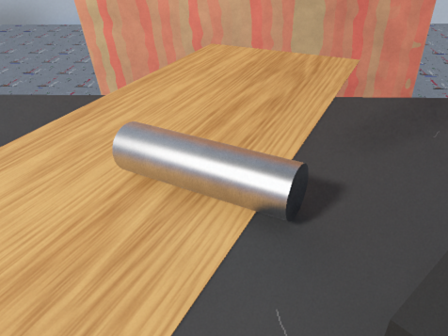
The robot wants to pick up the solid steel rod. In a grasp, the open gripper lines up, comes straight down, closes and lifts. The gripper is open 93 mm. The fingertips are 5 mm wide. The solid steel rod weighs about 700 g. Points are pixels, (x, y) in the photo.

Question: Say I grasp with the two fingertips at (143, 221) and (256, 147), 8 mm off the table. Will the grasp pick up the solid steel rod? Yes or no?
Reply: Yes
